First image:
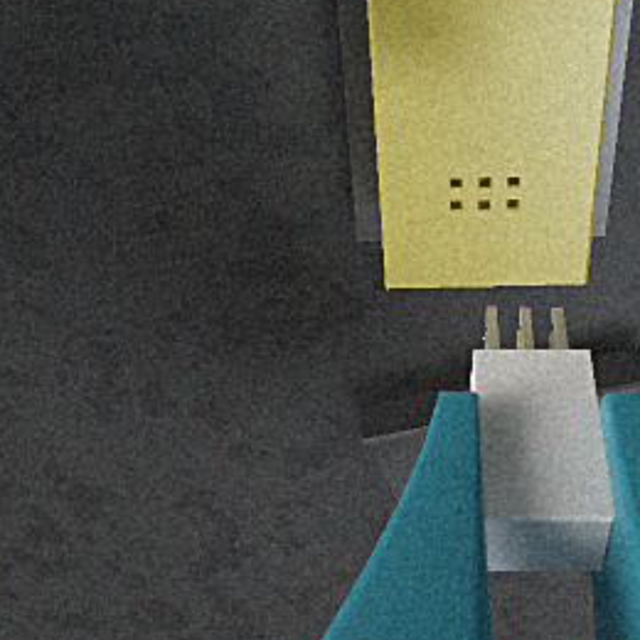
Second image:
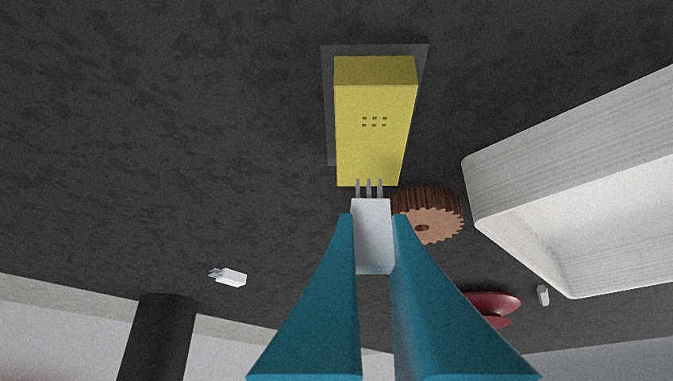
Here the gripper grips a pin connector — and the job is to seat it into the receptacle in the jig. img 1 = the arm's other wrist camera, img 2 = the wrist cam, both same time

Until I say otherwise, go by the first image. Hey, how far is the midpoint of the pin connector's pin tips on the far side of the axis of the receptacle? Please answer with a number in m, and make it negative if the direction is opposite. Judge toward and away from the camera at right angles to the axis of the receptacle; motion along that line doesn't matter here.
-0.0020
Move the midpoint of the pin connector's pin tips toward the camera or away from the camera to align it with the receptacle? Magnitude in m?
Away, 0.0020 m
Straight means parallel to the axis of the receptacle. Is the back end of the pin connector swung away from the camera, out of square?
No
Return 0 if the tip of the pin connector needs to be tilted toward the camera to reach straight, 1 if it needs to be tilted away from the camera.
0
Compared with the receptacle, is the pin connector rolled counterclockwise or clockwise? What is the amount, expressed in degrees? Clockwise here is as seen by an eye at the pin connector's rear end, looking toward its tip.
Clockwise, 2°
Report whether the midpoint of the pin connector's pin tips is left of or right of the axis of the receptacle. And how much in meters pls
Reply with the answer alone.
Right, 0.0031 m
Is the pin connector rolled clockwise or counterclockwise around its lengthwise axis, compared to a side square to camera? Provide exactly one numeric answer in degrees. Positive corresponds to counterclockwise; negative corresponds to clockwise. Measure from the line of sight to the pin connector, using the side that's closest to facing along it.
-8
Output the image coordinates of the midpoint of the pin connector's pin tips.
(523, 322)
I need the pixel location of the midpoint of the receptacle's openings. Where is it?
(485, 194)
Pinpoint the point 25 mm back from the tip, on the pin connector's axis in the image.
(541, 511)
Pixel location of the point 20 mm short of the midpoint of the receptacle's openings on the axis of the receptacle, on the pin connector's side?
(493, 311)
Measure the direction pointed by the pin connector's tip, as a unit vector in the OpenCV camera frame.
[-0.01, -0.68, 0.73]
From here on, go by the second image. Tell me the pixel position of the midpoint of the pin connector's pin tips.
(368, 182)
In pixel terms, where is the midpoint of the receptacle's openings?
(374, 122)
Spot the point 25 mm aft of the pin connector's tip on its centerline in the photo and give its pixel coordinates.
(372, 256)
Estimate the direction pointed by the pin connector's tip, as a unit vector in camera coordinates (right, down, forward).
[0.00, -0.87, 0.50]
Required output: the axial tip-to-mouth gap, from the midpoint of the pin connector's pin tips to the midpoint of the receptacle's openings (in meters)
0.0239 m
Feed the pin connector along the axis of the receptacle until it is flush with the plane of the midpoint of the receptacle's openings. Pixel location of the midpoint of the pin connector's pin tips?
(365, 126)
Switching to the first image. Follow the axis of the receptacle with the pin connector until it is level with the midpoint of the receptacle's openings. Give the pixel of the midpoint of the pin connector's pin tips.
(509, 179)
